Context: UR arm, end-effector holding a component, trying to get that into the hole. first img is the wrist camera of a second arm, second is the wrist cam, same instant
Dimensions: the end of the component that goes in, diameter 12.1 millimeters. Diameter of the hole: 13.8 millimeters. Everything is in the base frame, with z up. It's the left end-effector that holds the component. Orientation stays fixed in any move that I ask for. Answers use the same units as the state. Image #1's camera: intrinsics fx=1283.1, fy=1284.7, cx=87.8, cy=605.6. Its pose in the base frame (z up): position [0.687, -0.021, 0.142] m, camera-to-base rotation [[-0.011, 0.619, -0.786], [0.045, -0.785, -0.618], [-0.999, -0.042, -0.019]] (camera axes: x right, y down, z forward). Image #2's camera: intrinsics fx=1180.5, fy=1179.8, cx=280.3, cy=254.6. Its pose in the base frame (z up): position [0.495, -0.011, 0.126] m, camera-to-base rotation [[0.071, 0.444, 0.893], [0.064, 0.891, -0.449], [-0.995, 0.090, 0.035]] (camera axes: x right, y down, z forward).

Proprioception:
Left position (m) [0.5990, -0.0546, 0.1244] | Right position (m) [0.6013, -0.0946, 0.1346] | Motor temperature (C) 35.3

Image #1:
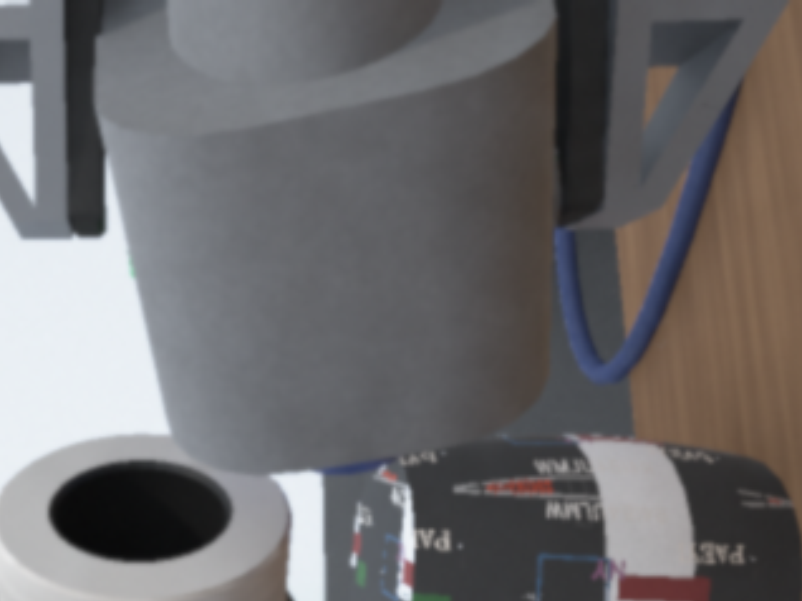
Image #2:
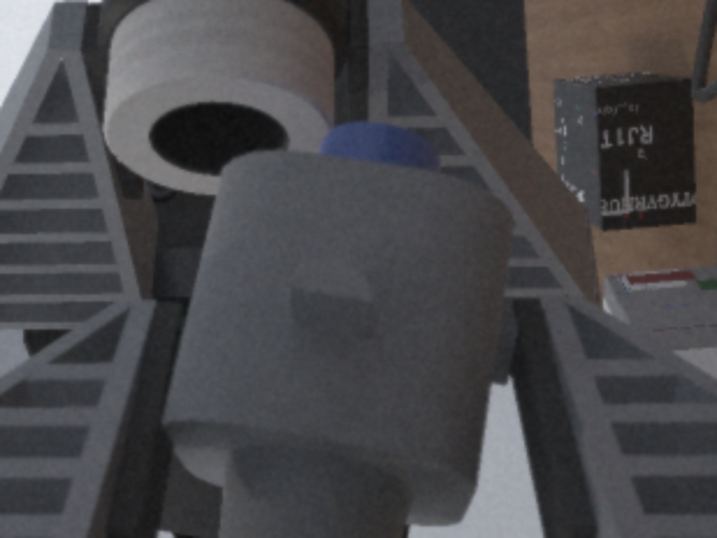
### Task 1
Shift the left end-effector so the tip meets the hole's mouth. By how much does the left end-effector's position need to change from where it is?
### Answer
[0.0043, -0.0056, 0.0166]
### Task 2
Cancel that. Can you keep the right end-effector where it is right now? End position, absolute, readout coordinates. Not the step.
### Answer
[0.6013, -0.0946, 0.1346]
